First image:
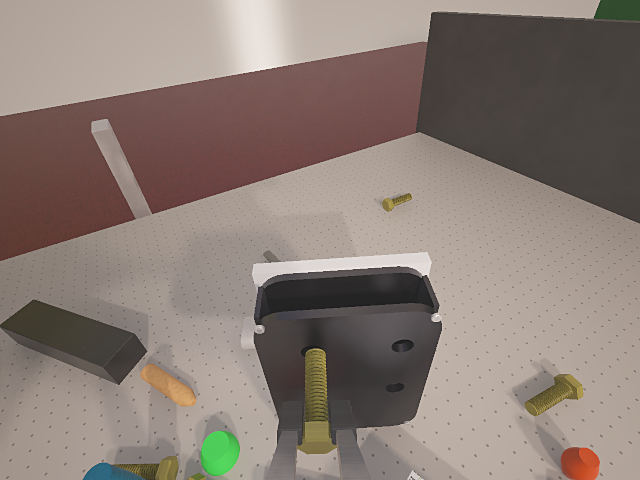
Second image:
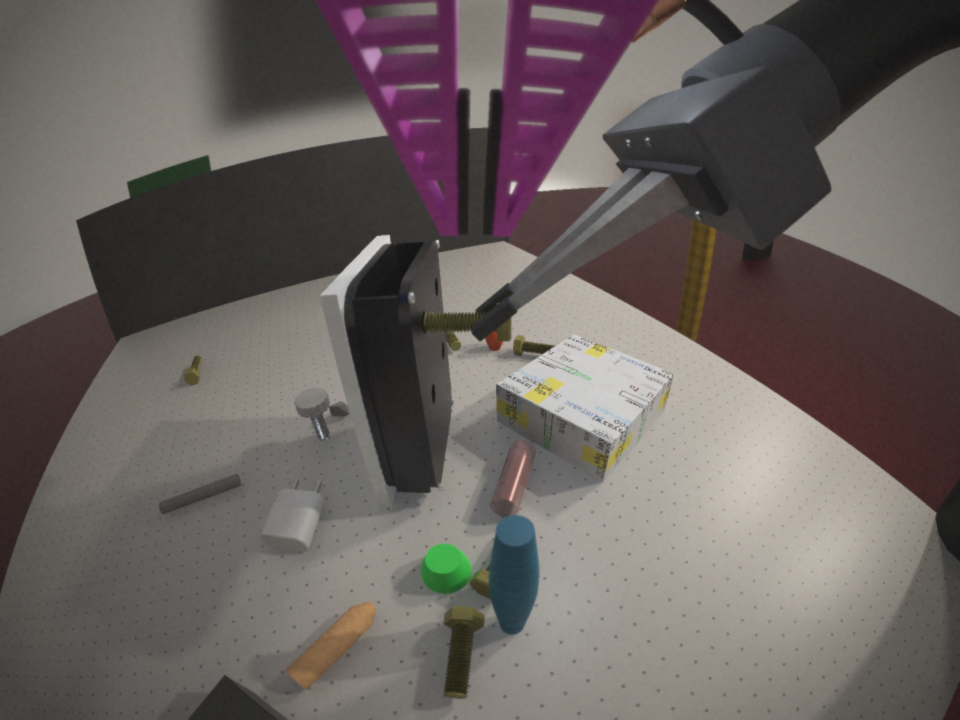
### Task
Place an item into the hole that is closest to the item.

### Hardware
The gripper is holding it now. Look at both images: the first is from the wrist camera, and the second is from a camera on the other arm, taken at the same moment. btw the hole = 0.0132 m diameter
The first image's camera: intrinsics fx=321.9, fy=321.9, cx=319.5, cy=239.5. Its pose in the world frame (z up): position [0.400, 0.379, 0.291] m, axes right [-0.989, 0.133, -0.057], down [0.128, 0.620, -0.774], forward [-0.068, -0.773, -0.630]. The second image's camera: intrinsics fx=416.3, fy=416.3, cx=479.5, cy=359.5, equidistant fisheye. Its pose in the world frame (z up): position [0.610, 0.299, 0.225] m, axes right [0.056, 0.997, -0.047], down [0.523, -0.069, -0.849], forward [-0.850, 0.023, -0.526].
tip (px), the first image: [315, 353]
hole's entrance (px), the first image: [311, 352]
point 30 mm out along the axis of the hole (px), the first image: [313, 404]
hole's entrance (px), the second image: [424, 322]
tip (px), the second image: [425, 322]
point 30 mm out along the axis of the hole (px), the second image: [477, 320]
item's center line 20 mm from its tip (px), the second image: [460, 322]
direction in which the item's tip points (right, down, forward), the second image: [-1.00, 0.00, 0.06]
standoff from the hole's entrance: 0.3 mm
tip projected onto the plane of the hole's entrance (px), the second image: [425, 322]
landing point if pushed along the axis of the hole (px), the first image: [315, 353]
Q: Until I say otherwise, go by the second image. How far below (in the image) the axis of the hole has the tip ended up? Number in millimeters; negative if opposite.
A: 0.3
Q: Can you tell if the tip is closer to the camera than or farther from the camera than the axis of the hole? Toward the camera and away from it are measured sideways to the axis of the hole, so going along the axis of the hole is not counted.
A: farther
